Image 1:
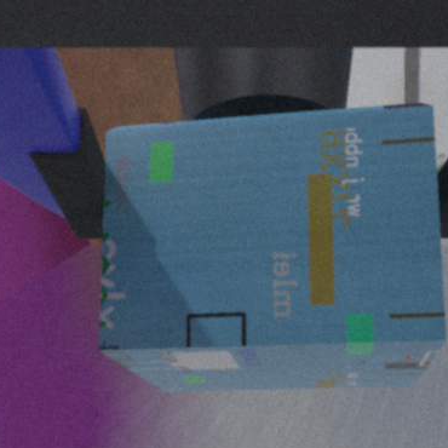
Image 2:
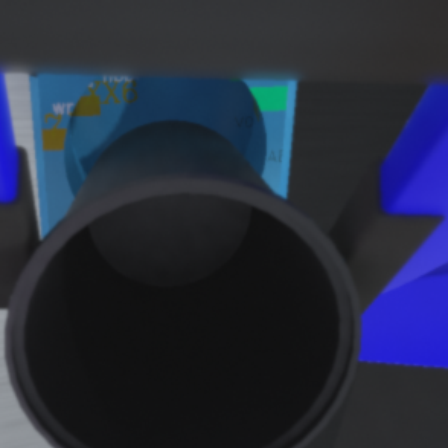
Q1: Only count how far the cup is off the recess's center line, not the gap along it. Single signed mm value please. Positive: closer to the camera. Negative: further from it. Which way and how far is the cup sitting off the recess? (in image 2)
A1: -7.5
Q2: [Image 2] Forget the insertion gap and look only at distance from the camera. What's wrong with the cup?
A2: Too far from the camera.
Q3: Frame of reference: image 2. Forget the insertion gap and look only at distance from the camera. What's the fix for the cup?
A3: Move it toward the camera.
